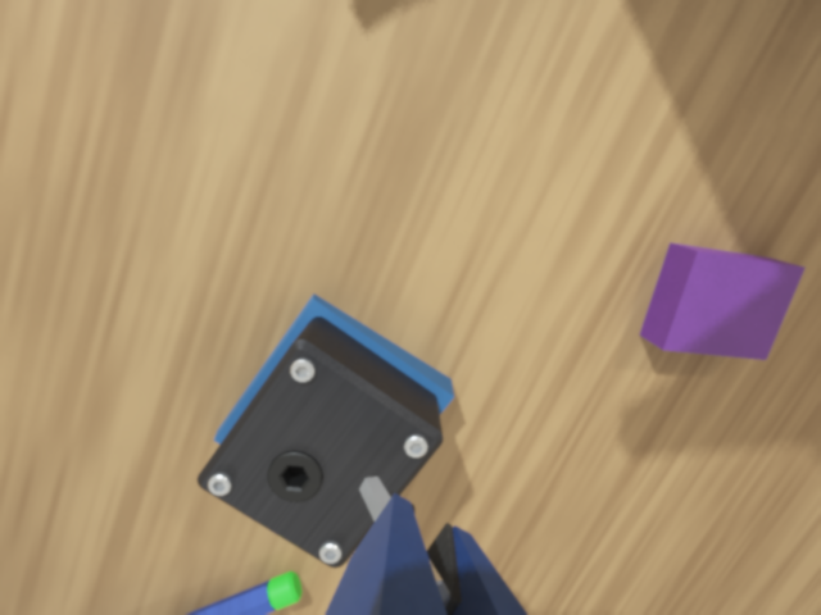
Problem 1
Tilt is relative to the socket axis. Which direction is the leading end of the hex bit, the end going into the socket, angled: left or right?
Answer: left

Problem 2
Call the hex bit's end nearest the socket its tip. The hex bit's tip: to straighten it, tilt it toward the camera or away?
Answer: Toward, by 16°.

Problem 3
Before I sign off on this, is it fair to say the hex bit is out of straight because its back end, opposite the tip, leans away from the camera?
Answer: No

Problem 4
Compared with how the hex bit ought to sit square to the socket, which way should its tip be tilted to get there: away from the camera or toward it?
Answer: Toward it

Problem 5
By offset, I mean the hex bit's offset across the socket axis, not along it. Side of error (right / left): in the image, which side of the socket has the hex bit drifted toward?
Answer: Right

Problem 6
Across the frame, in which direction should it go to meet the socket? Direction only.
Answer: left

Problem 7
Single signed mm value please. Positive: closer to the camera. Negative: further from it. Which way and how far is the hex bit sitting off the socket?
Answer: 8

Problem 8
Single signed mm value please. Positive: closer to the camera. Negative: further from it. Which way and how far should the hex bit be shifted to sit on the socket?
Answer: -8
